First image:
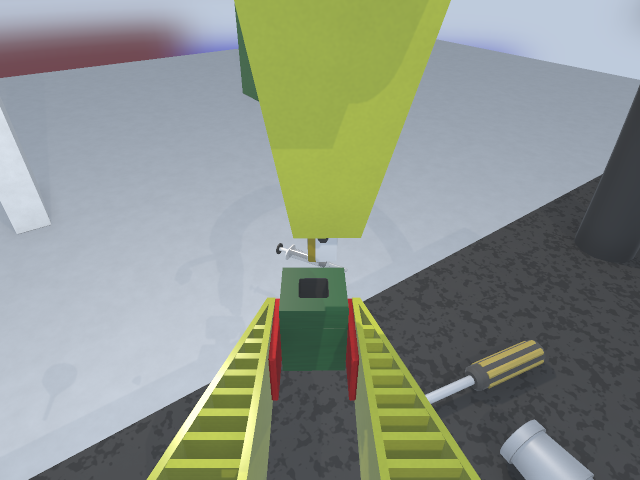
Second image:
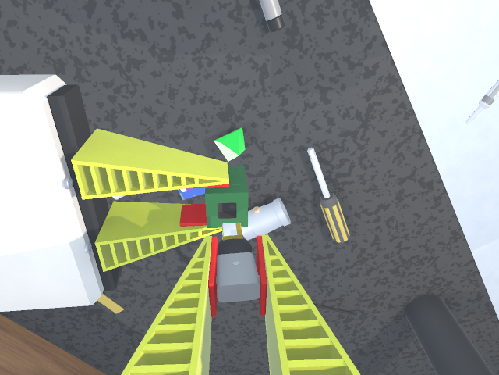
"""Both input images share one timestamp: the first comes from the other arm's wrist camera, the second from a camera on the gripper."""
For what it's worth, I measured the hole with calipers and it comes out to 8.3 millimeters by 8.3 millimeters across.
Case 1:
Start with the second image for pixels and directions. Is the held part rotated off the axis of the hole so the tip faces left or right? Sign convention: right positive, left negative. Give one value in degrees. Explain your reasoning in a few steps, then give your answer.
Tip at (231, 230)
30 mm back along its center line: (238, 284)
If it were straight, that would be at (234, 285)
The difference has a component of 3.9 px right
At about 2.92 px/mm, that's 3.9 / 2.92 = 1.3 mm
Its back end leans asin(1.3 / 30) = 2° that way, so its tip points left
Answer: -2

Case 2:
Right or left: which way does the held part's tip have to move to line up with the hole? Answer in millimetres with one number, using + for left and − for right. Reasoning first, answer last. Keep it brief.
Tip at (231, 230), hole at (227, 210)
Gap along the axis ≈ 10.8 mm
Pushed straight in, it lands at (230, 214)
Its miss has a component of 3.3 px right
Scale that way ≈ 2.23 px/mm
Offset = 3.3 / 2.23 = 1.5 mm
Answer: 1.5

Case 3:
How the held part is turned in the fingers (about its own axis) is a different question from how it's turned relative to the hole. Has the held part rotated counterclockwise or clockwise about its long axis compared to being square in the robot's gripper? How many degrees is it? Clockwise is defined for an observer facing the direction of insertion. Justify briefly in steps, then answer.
Across its tip, its midline runs from (222, 230) to (240, 229)
Square in the fingers, that would run from (222, 230) to (240, 229)
So it's rolled about 0°
Answer: 0 degrees

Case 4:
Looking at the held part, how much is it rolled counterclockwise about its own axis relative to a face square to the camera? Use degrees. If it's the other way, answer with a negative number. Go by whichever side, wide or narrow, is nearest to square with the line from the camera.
-4

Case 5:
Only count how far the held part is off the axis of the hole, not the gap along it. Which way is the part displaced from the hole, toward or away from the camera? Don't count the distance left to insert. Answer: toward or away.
away

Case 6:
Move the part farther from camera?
No
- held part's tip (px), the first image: (321, 254)
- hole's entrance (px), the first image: (313, 287)
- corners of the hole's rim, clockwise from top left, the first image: (299, 278), (327, 278), (328, 297), (298, 297)
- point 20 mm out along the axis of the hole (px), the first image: (313, 229)
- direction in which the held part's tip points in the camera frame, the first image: [0.01, 0.85, 0.52]
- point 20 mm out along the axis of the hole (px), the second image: (228, 240)
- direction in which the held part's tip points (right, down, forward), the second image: [-0.11, -0.50, 0.86]
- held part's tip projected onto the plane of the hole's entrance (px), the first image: (321, 284)
